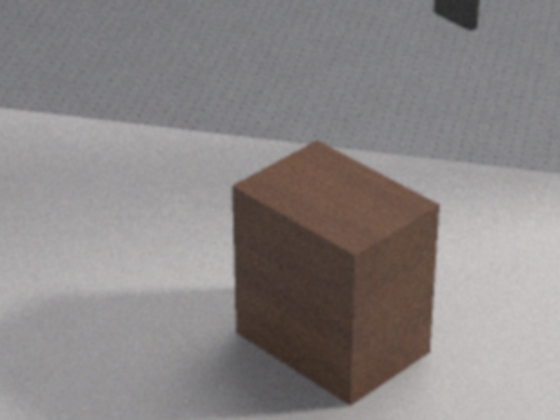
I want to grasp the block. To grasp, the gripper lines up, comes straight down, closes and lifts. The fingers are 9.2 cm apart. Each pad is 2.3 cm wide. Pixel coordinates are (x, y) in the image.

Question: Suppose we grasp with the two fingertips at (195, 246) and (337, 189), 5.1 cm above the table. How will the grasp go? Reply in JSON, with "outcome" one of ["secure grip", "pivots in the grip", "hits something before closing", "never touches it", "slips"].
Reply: {"outcome": "slips"}
